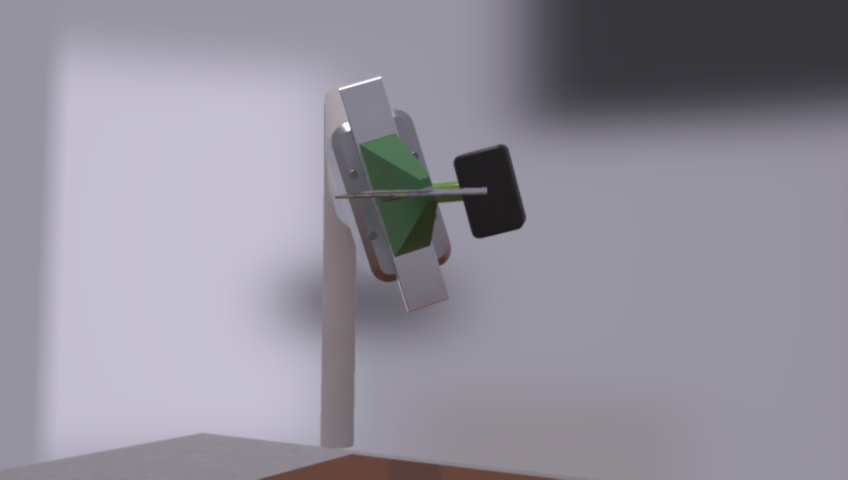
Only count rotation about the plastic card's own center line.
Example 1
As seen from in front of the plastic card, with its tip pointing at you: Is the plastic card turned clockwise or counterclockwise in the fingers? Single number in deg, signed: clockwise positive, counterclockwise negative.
15
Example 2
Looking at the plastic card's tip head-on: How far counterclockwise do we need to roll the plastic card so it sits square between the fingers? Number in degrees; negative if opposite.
15
